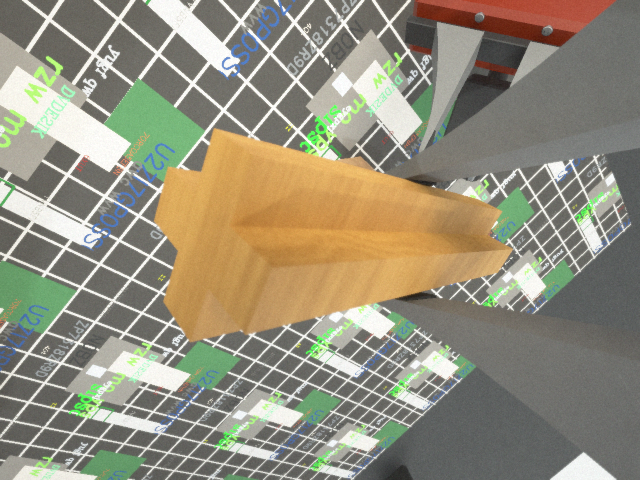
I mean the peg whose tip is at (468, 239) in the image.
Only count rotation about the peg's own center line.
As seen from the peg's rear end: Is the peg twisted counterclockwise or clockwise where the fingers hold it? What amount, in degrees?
clockwise, 31°

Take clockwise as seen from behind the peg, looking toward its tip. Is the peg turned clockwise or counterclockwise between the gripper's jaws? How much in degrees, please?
clockwise, 31°

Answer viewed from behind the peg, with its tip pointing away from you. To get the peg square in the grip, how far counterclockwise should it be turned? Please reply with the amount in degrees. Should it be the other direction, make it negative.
31

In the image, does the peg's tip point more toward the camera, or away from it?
away
